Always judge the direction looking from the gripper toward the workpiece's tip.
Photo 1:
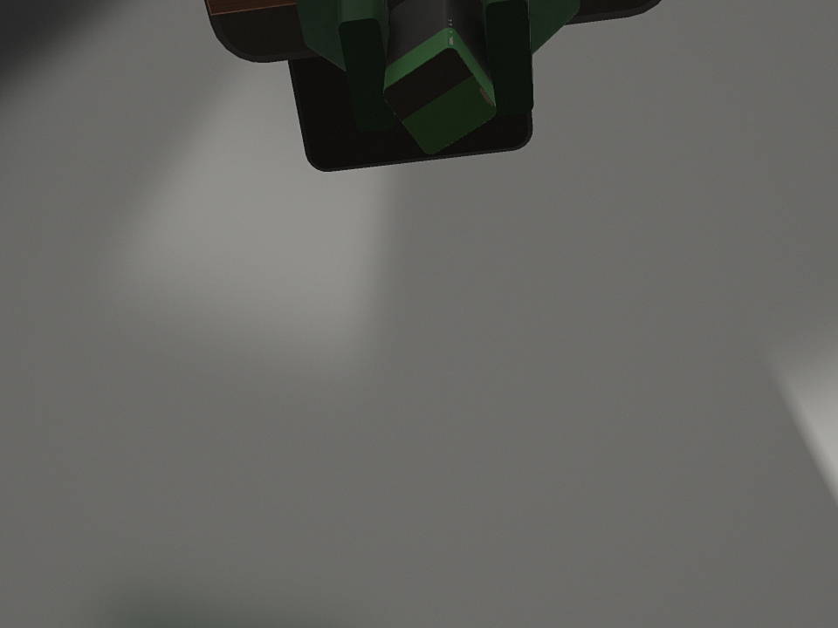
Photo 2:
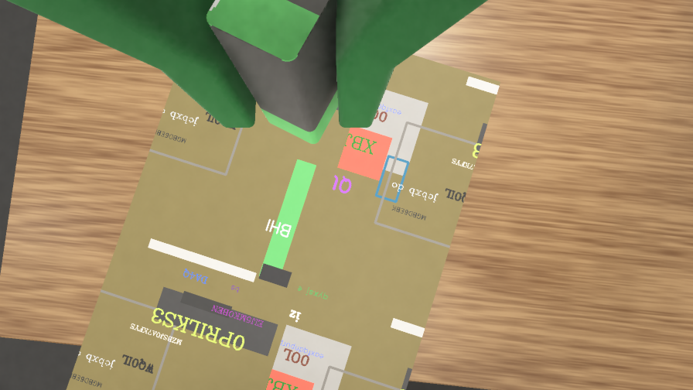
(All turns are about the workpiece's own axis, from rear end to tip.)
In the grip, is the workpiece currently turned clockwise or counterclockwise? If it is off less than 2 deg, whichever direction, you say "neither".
clockwise
